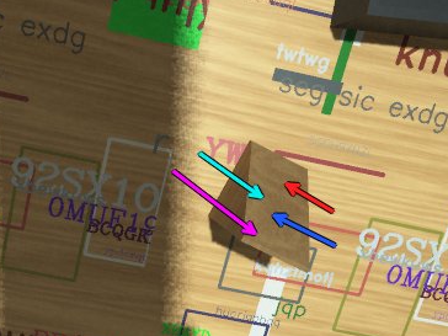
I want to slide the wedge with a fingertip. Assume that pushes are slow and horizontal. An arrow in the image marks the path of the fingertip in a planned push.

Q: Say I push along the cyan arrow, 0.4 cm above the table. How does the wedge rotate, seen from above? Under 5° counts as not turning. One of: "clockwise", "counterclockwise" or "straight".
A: clockwise
